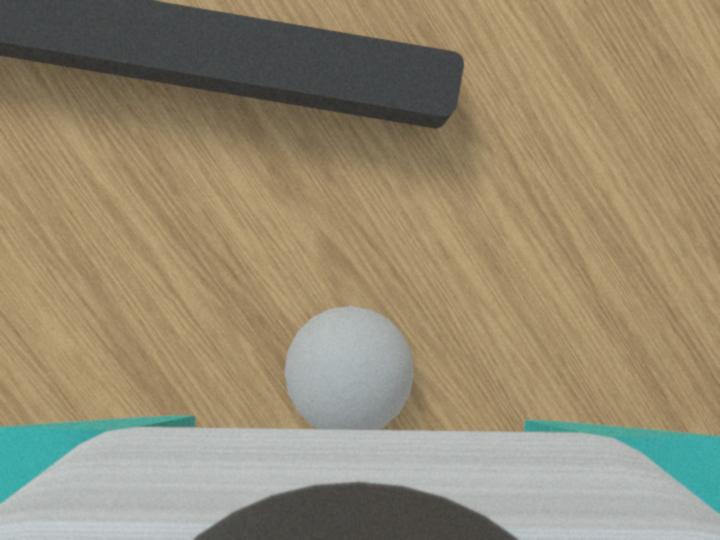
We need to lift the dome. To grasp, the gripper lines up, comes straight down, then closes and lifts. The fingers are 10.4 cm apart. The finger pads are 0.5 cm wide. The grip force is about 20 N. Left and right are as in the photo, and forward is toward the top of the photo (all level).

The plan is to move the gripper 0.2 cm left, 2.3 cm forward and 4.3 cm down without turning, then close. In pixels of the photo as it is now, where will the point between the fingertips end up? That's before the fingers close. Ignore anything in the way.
(356, 324)

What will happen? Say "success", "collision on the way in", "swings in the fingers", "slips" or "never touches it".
never touches it

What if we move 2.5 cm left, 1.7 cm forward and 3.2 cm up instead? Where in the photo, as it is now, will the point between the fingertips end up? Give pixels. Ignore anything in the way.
(255, 414)

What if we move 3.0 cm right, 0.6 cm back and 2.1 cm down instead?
(443, 417)

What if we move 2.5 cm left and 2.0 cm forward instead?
(280, 363)

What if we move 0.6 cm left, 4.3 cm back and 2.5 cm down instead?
(343, 504)

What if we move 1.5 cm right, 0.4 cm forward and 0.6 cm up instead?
(409, 419)

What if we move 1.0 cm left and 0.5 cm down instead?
(330, 418)

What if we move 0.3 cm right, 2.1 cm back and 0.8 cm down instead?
(368, 474)
